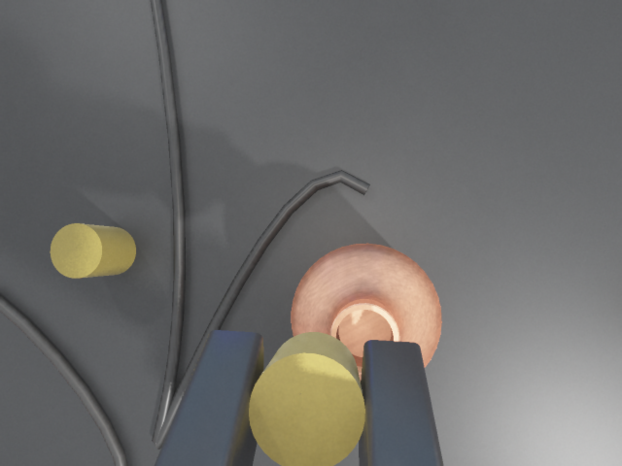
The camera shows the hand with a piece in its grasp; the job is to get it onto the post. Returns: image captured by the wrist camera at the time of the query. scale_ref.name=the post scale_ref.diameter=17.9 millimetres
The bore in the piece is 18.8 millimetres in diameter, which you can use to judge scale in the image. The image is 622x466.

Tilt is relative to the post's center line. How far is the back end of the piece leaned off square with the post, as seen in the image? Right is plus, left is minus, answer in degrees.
3.4°

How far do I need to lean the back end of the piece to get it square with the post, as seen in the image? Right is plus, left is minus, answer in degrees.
-3.4°

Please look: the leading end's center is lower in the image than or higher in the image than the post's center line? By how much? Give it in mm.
9.5 mm lower

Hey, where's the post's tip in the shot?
x=364, y=338

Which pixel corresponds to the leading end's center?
x=313, y=376

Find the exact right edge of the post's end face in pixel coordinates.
x=399, y=338

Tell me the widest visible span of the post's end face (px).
71

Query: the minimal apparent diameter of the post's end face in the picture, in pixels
69

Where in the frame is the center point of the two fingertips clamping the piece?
x=312, y=374

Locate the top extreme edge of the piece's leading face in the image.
x=313, y=331

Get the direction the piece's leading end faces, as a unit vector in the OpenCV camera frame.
[0.05, 0.06, 1.00]

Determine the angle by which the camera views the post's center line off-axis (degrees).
9.3

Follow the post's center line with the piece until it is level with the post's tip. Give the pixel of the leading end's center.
x=314, y=374

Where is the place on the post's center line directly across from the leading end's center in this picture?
x=364, y=339
